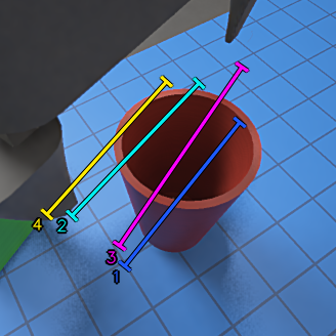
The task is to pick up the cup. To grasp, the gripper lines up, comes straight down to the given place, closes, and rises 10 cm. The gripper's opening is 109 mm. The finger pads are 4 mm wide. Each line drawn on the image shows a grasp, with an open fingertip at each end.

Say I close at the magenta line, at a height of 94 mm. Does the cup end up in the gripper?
No
